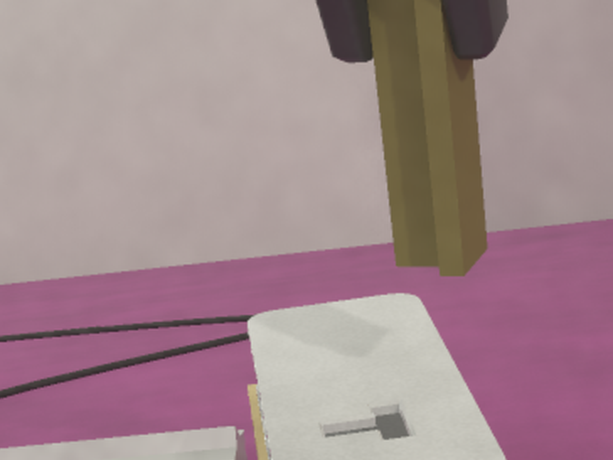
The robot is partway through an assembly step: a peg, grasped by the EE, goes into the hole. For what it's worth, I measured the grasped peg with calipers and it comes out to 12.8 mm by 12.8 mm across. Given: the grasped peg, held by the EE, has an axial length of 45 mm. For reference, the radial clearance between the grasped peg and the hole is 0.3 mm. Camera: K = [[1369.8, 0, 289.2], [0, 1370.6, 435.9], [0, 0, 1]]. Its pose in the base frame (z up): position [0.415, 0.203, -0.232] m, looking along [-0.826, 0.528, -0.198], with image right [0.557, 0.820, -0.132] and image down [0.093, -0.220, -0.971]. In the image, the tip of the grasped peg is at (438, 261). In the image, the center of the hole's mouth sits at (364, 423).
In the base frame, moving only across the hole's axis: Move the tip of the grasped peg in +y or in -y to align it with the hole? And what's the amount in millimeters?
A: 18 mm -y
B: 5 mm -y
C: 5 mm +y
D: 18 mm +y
A
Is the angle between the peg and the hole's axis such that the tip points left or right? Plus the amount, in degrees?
1° right
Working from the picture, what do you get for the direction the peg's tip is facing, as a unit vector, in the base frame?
[-0.19, 0.14, -0.97]
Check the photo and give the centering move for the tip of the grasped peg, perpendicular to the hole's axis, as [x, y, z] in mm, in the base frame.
[0.5, -18.3, -2.4]
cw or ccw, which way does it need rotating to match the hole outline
ccw
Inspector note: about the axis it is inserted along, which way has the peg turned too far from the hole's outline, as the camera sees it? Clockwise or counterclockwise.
clockwise
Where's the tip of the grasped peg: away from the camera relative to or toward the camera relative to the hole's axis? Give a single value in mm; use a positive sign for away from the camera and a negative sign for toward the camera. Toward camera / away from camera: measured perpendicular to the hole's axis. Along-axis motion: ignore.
12
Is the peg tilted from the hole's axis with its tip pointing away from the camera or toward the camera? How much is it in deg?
0°
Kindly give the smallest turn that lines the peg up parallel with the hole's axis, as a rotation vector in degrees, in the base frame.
[-1, 1, 0]
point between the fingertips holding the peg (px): (420, 44)
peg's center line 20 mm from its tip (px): (426, 139)
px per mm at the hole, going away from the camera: 2.6
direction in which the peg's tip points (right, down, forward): [0.14, 0.90, 0.42]
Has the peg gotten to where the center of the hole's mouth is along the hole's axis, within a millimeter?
no
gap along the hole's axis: 22 mm
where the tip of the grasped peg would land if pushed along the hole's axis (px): (446, 385)
